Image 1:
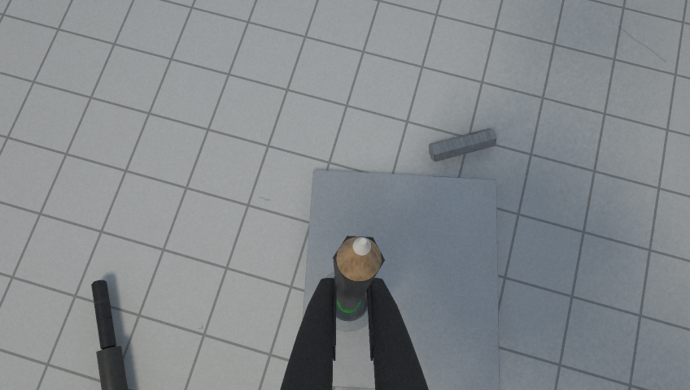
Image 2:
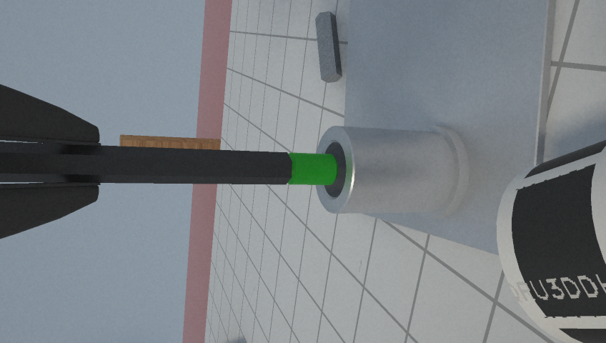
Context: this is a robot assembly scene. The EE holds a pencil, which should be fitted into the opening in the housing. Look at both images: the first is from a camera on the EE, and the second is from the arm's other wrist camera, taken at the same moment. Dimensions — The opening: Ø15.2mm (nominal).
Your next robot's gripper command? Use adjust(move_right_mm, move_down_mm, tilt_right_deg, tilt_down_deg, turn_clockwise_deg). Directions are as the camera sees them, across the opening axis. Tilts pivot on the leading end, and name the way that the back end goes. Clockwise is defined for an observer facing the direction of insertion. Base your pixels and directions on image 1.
adjust(0.0, -1.0, 0, 0, 0)
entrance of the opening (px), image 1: [348, 299]
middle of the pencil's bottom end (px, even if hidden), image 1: [348, 301]
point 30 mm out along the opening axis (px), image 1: [349, 293]
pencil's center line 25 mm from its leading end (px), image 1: [349, 297]
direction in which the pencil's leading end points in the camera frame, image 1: [0.00, 0.24, 0.97]
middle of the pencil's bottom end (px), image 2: [332, 169]
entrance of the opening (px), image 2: [331, 169]
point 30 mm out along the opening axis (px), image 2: [224, 167]
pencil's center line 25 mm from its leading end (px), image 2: [243, 167]
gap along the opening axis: 0.2 mm
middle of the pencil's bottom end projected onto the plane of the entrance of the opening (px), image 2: [333, 169]
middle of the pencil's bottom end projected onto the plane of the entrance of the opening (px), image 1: [348, 301]
